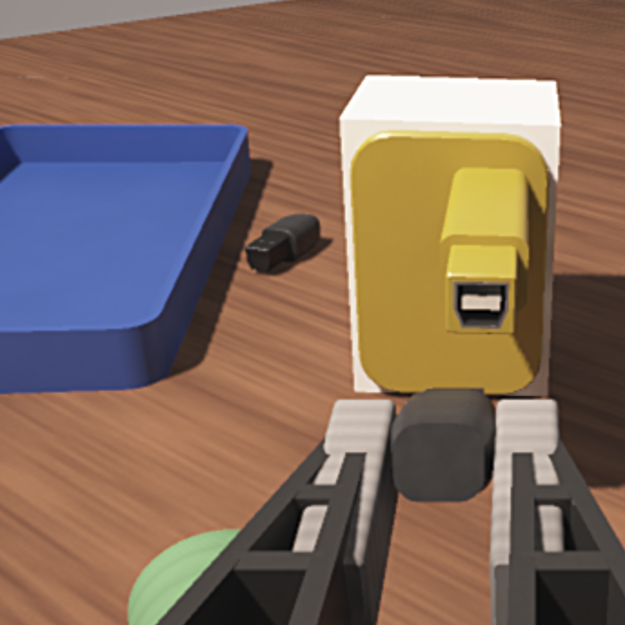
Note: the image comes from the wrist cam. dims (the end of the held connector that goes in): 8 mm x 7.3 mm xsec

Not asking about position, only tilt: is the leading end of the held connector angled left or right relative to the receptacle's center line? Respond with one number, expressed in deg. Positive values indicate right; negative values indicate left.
2
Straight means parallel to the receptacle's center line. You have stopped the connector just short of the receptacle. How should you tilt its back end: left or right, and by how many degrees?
Right, 2°
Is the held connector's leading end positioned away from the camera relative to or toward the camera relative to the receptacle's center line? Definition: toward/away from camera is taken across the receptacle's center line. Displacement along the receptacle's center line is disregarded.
away
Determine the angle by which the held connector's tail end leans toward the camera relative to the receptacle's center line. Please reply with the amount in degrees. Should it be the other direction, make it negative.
21
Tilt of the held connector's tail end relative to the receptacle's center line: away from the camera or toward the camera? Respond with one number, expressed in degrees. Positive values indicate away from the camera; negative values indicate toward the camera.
-21
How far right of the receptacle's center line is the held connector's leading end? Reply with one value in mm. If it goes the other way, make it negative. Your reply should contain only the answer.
-2
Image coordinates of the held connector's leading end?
(455, 413)
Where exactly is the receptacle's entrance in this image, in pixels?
(481, 305)
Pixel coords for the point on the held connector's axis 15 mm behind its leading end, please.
(448, 435)
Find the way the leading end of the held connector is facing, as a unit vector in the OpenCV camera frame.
[-0.01, -0.11, 0.99]
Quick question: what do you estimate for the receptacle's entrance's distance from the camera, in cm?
16.8 cm
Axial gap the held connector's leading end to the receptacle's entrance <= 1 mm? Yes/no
no
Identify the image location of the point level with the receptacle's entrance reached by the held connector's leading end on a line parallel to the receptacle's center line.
(467, 314)
